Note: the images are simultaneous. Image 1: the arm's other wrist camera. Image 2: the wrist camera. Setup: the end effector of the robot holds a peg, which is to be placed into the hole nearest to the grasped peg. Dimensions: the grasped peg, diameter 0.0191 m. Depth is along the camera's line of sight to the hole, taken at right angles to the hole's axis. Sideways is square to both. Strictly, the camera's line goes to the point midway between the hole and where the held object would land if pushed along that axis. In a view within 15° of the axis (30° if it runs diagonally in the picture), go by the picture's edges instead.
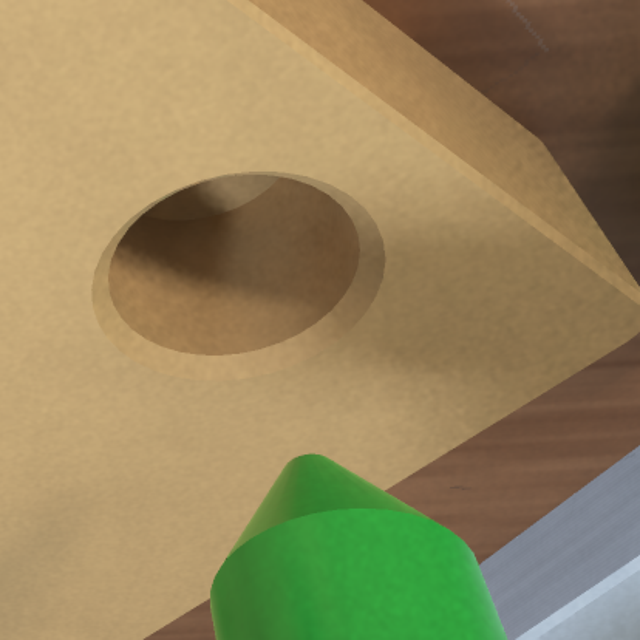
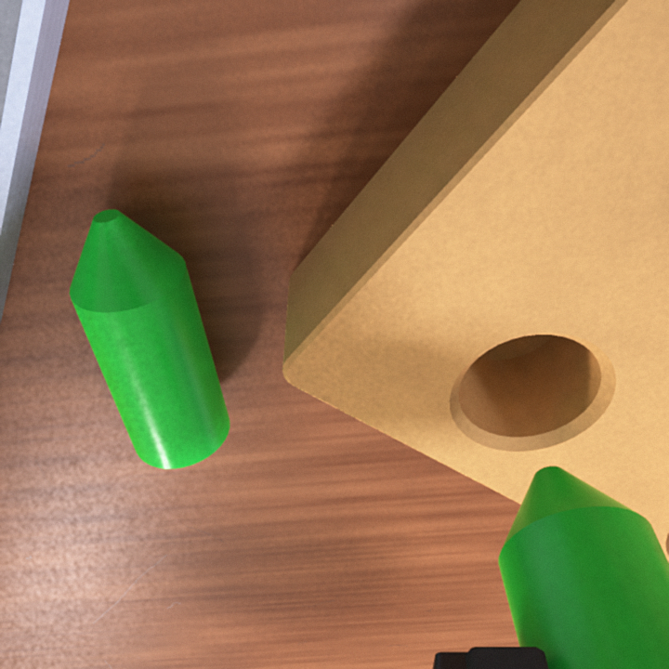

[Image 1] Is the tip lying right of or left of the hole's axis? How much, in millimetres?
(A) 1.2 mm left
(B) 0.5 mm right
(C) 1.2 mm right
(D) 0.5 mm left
C
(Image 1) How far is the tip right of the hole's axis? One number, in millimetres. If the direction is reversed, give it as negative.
+1.2
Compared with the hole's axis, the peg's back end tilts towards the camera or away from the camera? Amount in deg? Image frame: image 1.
towards, 4 degrees
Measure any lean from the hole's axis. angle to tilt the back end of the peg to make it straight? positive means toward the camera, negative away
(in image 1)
-4°
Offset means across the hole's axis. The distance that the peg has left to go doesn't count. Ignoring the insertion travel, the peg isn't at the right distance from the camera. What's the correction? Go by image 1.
Bring it closer to the camera.
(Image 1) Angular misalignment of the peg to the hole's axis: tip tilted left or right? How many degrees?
right, 1 degree
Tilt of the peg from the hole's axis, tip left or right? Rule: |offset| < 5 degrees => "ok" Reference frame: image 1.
ok
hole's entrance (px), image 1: (236, 283)
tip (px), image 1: (308, 471)
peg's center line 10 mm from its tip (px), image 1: (338, 576)
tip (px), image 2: (548, 475)
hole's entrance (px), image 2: (531, 396)
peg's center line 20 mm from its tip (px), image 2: (598, 617)
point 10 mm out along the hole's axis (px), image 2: (547, 443)
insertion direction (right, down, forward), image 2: [-0.01, -0.63, 0.78]
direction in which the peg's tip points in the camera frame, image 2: [-0.06, -0.67, 0.74]
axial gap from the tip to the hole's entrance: 18.5 mm
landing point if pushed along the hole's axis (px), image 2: (519, 382)
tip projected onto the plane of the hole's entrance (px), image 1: (257, 307)
